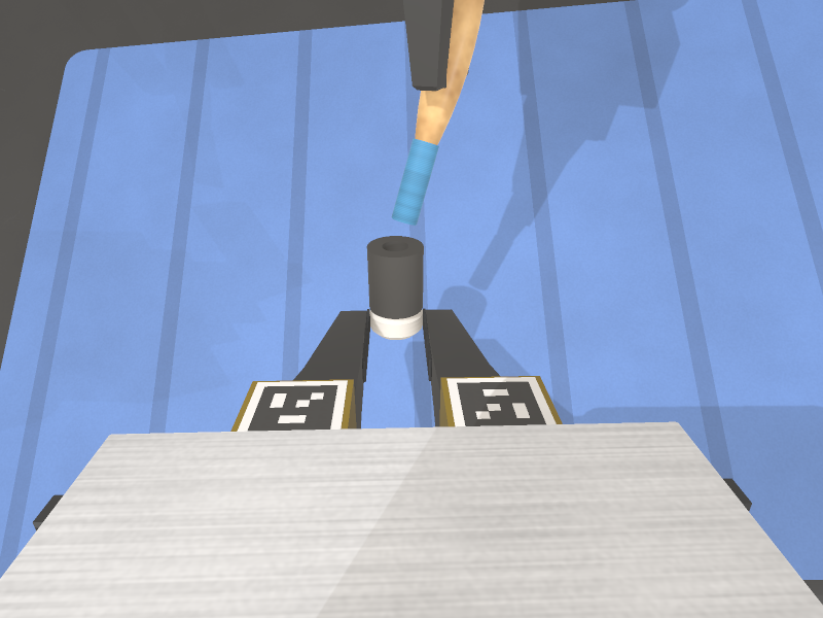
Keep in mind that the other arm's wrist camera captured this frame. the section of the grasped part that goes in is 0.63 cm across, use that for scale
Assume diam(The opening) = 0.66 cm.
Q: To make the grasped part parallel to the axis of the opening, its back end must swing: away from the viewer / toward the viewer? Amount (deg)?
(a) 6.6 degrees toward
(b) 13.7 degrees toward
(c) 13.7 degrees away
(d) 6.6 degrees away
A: b
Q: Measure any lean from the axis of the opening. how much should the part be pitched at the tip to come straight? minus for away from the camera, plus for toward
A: -13.7°
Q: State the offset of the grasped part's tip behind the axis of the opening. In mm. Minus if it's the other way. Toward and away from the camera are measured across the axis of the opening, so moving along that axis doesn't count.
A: -0.7
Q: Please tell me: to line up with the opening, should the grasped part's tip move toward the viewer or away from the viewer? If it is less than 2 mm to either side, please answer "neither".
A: neither
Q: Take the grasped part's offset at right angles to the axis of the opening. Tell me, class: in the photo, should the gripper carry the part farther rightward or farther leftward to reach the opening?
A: It should carry it farther leftward.
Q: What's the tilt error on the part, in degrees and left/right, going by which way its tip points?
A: 16.3° left
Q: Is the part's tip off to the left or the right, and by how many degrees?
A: The left, 16.3°
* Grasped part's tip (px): [403, 221]
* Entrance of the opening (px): [395, 246]
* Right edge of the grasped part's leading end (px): [416, 225]
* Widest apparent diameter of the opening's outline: 27 px
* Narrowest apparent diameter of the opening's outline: 10 px
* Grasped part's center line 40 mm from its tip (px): [453, 44]
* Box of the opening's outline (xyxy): [382, 241, 408, 251]
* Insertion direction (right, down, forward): [0.00, 0.87, 0.50]
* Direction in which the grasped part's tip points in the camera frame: [-0.28, 0.93, 0.26]
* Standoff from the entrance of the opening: 6.6 mm
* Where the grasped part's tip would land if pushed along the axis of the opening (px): [404, 247]
